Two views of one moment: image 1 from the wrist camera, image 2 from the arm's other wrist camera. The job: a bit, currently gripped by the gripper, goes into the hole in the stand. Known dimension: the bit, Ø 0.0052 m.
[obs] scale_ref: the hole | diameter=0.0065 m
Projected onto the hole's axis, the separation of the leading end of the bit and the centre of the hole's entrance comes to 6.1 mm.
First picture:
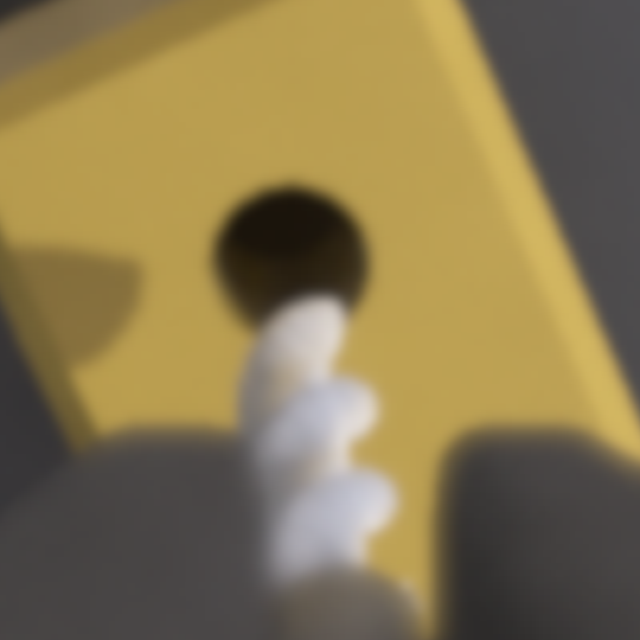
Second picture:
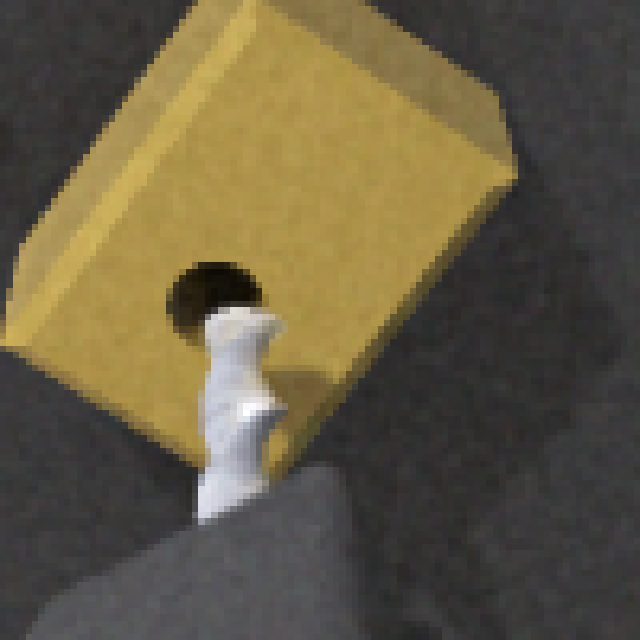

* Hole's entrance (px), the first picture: (290, 265)
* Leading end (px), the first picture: (297, 356)
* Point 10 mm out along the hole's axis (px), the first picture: (298, 319)
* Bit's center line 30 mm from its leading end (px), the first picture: (328, 570)
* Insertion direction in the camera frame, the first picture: [-0.03, -0.38, 0.92]
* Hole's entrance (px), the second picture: (216, 306)
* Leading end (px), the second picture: (245, 325)
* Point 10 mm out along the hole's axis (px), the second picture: (213, 367)
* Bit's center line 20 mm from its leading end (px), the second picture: (244, 461)
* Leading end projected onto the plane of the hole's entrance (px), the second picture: (245, 289)
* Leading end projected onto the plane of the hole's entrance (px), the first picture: (292, 322)

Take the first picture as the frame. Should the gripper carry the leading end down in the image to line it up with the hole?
No

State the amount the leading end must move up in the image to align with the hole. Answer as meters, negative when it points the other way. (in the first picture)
0.002

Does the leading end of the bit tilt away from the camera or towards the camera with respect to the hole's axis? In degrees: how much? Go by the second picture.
0 degrees
